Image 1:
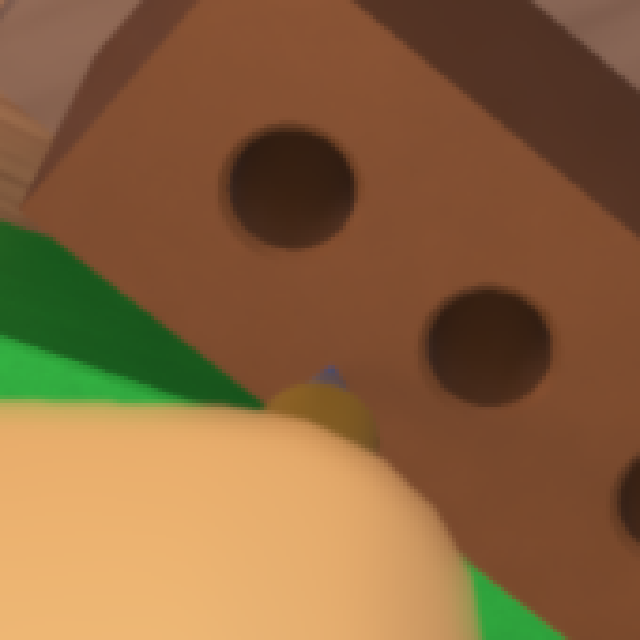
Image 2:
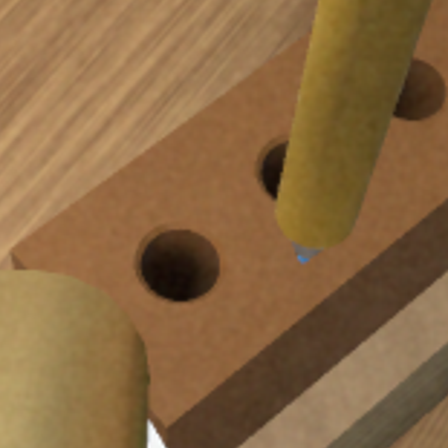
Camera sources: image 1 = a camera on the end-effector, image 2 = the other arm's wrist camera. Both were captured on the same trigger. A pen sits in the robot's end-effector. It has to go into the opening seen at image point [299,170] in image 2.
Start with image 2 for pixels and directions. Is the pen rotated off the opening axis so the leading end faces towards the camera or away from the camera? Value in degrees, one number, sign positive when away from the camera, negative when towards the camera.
+1

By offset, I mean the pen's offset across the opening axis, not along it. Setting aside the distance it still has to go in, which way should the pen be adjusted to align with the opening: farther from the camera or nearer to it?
Farther

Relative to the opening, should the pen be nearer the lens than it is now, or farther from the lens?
Farther
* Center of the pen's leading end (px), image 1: [331, 372]
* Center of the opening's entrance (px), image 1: [489, 352]
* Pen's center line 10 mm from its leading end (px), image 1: [320, 423]
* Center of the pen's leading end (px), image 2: [302, 259]
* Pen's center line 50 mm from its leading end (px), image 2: [366, 27]
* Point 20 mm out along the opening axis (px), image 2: [320, 86]
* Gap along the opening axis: 0.2 mm
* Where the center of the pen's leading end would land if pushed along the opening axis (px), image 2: [302, 259]
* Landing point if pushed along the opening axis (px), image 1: [331, 371]

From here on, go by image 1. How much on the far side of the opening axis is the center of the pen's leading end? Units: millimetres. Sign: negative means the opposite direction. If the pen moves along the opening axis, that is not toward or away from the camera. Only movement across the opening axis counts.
+3.0
